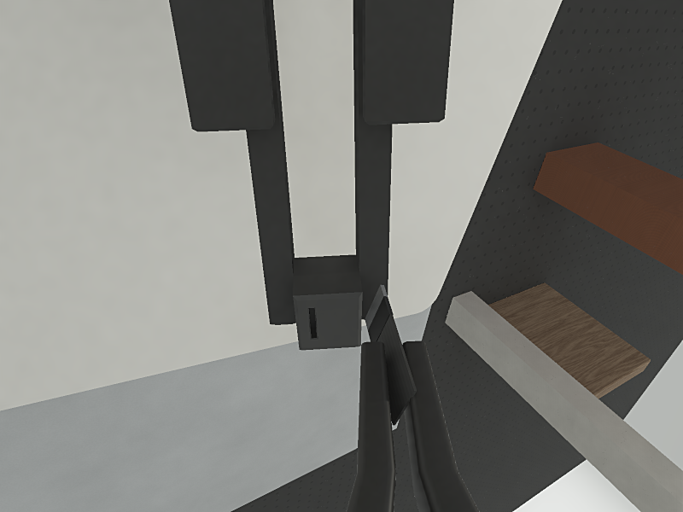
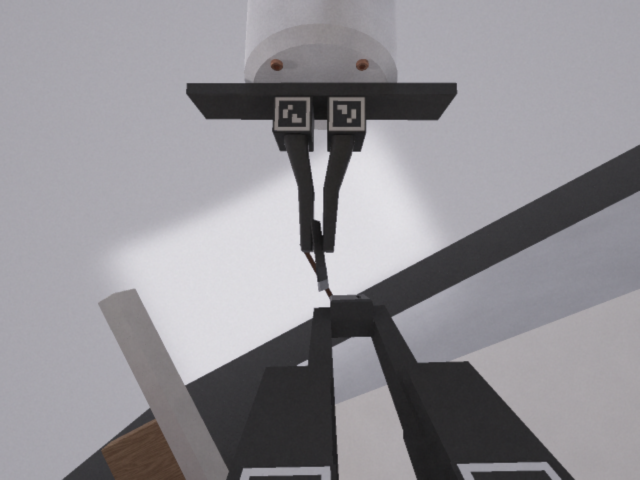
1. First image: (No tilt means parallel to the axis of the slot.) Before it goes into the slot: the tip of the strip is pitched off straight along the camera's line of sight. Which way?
Away from the lens
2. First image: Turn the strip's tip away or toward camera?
toward
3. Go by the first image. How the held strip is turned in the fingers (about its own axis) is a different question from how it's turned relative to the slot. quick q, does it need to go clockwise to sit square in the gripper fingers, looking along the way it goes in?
no
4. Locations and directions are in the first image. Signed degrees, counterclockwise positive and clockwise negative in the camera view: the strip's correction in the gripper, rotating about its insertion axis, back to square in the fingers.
17°
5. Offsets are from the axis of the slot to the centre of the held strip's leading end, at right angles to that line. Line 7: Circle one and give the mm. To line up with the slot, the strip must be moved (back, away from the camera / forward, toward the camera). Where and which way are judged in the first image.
Back, away from the camera, 12.3 mm
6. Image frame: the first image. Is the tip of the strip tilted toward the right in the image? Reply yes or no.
no
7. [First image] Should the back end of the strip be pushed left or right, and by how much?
Left, 5°
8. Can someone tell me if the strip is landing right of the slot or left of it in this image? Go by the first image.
It's landing right of it.
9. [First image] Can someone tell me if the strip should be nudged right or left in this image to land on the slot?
It should be nudged left.
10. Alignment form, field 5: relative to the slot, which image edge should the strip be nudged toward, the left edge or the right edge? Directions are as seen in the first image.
Left edge
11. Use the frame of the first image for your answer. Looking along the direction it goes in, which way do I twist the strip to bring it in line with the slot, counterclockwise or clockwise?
Twist it 17° counterclockwise.
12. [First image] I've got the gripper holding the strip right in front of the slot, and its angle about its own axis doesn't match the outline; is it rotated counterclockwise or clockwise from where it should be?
It's rotated 17° clockwise from where it should be.
